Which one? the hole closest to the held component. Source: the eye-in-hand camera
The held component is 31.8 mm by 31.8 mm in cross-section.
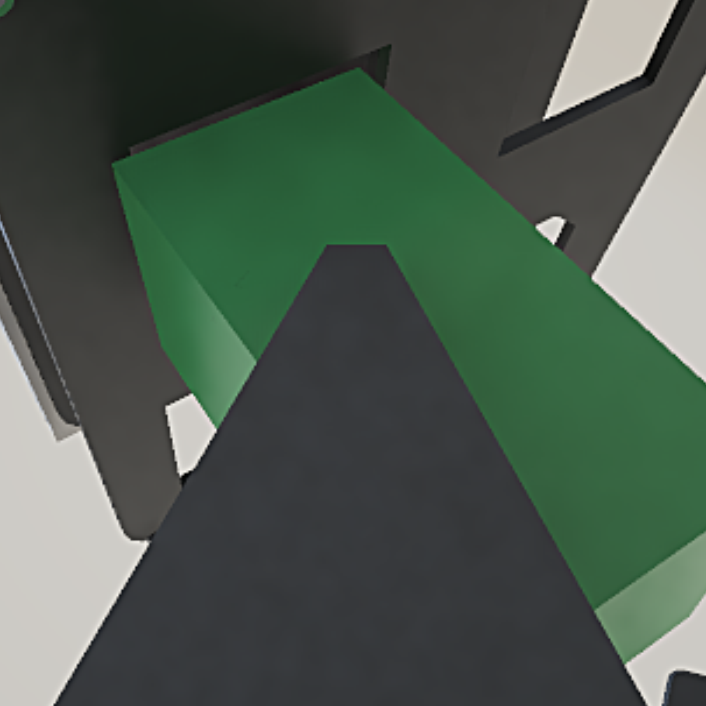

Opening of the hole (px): (267, 189)
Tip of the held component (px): (254, 215)
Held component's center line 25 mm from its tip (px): (362, 344)
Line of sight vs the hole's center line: 57°
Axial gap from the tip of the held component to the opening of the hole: 3.1 mm
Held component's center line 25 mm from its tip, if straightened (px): (363, 364)
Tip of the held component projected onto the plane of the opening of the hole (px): (242, 198)
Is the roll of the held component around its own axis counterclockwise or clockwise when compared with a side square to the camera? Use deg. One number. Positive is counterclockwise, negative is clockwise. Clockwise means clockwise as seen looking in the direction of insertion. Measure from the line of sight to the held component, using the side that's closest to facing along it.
-24
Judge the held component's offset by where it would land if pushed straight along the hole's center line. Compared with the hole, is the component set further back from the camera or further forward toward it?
Further forward
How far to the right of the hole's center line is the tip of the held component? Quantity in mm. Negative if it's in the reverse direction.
-3.3
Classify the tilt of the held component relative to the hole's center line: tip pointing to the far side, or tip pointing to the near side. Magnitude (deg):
10° to the far side
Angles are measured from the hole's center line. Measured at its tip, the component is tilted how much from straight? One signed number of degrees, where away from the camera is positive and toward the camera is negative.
+10°
